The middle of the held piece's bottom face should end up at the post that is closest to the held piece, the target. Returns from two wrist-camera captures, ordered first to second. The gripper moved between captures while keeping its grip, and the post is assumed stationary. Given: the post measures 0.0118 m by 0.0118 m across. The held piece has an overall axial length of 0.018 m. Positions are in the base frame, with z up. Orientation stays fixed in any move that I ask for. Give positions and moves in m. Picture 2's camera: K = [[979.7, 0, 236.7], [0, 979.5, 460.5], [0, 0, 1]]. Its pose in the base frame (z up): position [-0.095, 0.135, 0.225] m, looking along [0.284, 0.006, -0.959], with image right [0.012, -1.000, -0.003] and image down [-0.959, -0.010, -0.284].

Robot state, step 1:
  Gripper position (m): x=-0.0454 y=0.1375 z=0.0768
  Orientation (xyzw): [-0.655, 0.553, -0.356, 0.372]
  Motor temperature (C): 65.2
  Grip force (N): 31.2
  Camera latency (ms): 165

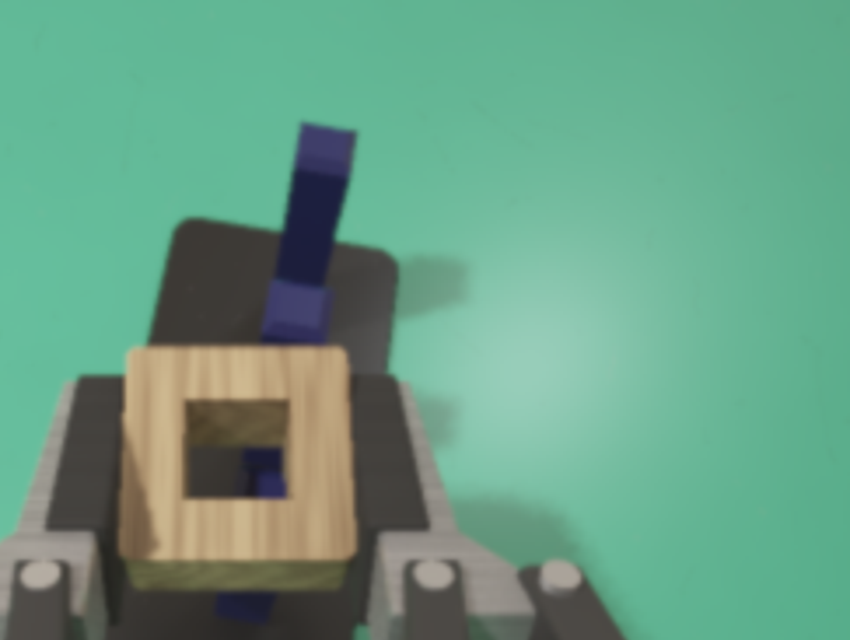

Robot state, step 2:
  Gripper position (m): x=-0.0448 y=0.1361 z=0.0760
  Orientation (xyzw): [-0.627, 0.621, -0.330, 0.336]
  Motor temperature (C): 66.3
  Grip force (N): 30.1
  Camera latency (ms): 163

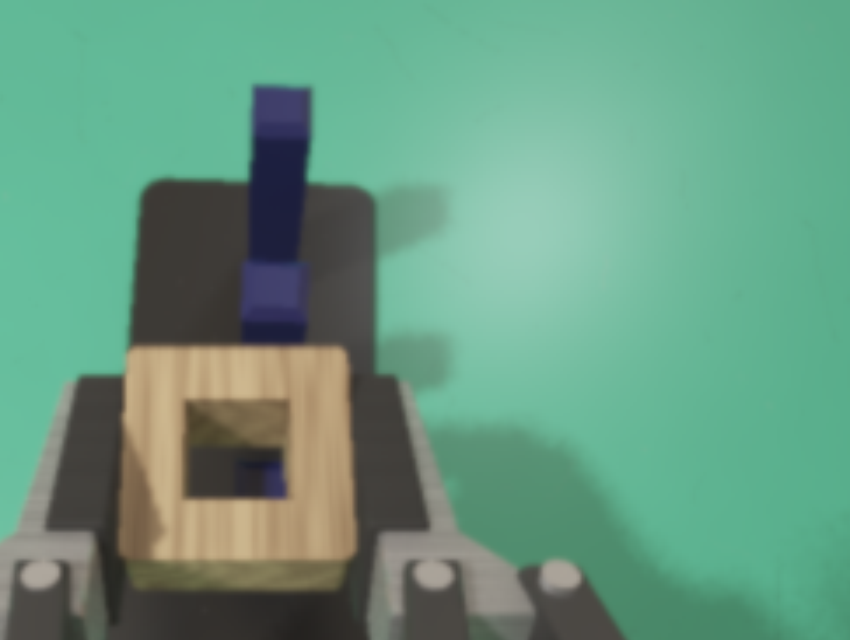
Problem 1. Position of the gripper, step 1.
x=-0.0454 y=0.1375 z=0.0768
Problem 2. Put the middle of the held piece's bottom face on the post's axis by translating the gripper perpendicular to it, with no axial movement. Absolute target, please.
x=-0.0442 y=0.1308 z=0.0760
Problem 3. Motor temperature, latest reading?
66.3 C
